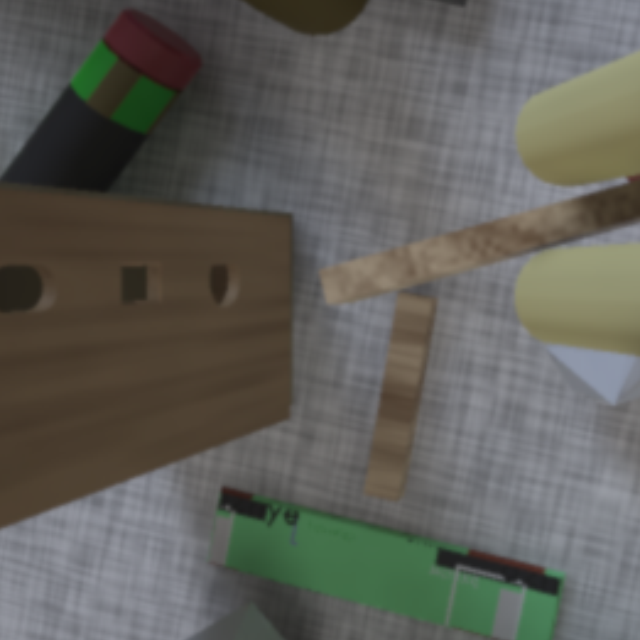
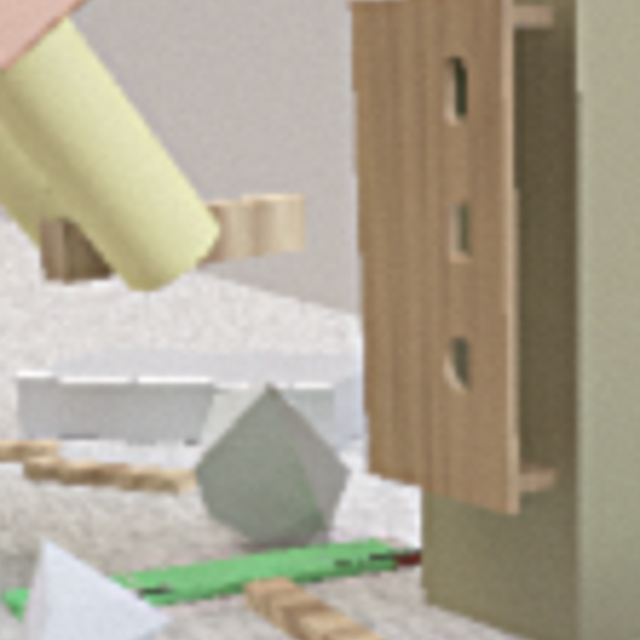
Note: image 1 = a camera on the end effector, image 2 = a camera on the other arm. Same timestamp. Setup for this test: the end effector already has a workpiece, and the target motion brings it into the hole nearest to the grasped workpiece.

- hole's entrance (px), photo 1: [142, 283]
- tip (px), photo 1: [335, 287]
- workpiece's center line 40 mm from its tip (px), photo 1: [619, 207]
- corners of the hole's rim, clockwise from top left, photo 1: [122, 265], [159, 265], [160, 300], [122, 303]
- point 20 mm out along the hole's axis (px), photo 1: [273, 284]
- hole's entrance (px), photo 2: [457, 230]
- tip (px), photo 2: [293, 221]
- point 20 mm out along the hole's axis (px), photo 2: [354, 239]
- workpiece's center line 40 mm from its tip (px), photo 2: [86, 248]
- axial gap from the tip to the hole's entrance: 30.6 mm
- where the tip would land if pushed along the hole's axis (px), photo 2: [457, 210]
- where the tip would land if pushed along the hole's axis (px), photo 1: [127, 285]
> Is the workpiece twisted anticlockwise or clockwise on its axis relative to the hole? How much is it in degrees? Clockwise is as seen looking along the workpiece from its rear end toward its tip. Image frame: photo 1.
clockwise, 2 deg
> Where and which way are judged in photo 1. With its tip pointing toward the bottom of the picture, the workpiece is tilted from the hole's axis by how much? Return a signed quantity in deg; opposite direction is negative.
16
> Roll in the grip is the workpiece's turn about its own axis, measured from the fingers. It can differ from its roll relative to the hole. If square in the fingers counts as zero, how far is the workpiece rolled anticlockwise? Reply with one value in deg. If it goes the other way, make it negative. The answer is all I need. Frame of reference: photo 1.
0
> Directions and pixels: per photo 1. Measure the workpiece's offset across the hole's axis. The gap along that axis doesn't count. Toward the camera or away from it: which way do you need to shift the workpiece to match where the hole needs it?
Away
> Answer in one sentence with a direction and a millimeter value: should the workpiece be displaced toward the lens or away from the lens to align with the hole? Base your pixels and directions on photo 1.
It should be displaced 3.2 mm away from the lens.
